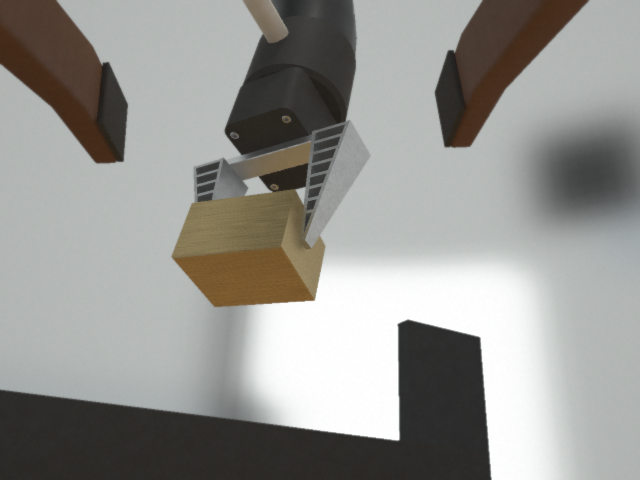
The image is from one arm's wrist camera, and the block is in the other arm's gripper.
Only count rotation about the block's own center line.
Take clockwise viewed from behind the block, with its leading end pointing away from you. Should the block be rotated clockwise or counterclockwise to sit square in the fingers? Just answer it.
clockwise
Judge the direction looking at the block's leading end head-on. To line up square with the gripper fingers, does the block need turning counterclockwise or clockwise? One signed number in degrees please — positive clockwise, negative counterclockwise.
-8
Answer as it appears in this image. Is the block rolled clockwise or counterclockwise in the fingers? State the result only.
clockwise
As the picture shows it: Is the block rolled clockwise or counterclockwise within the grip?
clockwise
